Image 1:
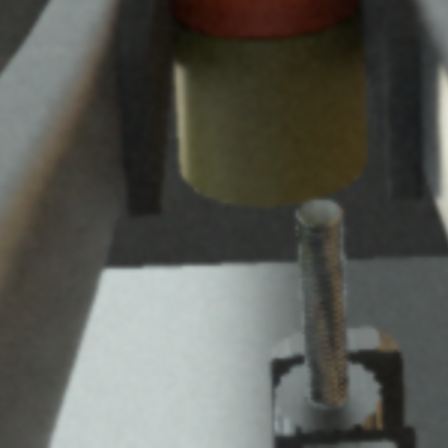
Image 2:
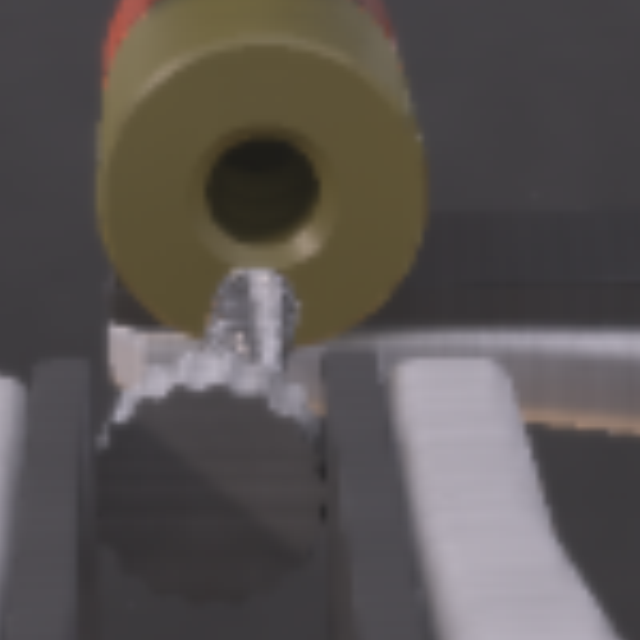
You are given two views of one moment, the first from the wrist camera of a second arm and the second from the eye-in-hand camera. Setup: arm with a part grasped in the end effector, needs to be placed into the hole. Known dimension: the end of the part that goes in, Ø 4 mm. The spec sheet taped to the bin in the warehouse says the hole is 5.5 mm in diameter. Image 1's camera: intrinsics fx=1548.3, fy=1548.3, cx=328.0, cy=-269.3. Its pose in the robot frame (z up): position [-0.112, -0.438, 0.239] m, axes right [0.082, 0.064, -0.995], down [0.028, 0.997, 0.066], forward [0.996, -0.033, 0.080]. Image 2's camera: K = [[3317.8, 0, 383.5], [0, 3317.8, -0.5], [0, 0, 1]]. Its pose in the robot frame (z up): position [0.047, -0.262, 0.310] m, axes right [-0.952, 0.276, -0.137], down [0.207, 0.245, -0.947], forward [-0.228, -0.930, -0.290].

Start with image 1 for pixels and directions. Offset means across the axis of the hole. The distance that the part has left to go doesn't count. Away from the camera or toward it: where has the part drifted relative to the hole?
Away from it
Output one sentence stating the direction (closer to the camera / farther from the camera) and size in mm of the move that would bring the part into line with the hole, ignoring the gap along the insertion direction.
Move it 0.6 mm closer to the camera.
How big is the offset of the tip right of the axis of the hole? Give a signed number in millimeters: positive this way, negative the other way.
3.6
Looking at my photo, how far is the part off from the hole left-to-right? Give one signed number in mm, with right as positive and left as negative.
+3.6 mm
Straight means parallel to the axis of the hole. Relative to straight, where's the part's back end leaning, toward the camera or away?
It's leaning away from the camera.
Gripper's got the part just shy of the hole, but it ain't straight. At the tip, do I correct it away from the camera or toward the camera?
Away
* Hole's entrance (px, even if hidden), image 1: (274, 164)
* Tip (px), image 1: (319, 212)
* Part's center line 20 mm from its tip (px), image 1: (328, 406)
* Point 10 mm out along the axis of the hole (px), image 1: (279, 273)
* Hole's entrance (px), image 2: (263, 198)
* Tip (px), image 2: (256, 306)
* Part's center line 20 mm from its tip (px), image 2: (213, 474)
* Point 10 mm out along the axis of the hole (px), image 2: (269, 266)
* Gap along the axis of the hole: 4.9 mm
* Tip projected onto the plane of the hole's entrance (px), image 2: (254, 272)
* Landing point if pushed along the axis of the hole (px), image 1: (317, 158)
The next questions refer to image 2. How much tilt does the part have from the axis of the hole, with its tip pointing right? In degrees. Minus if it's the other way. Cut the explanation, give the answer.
6.5
